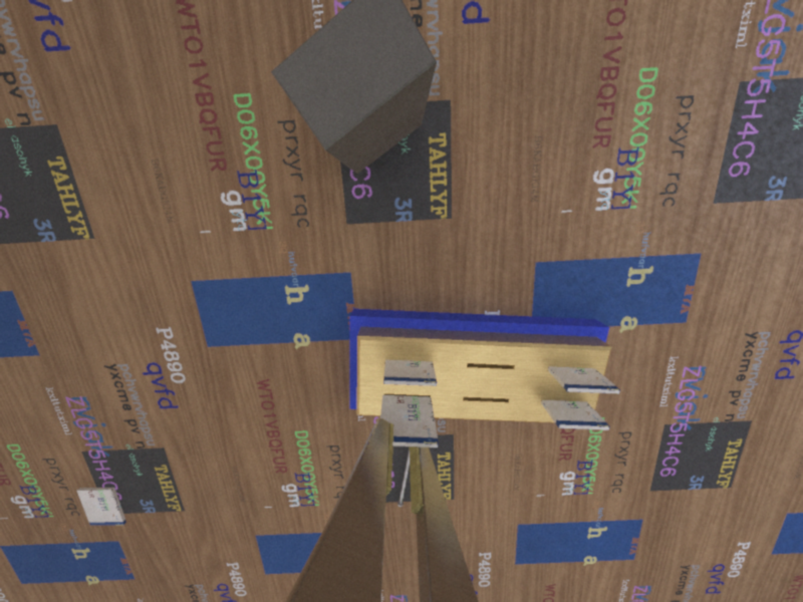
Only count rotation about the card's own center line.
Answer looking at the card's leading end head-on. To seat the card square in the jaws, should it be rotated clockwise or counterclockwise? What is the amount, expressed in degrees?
Counterclockwise, 31°
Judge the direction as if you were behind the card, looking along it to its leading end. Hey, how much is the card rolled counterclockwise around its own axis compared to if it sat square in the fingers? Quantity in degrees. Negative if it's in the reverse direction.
31
